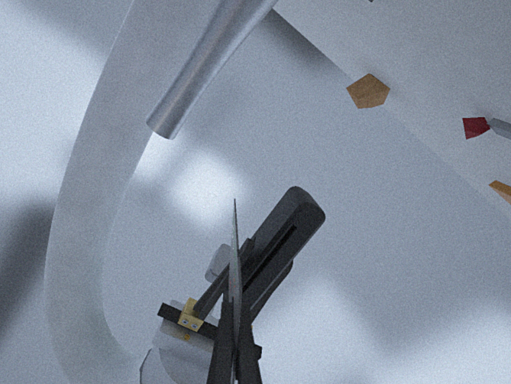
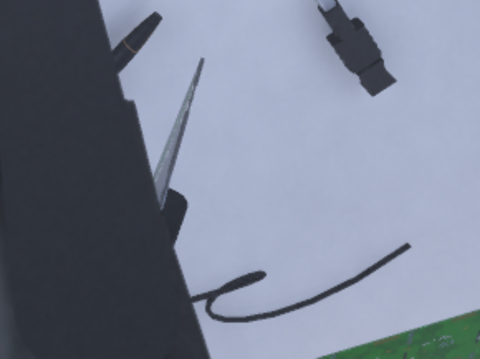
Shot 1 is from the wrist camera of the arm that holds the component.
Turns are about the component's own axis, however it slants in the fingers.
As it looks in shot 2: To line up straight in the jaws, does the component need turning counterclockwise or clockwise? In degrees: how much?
0°
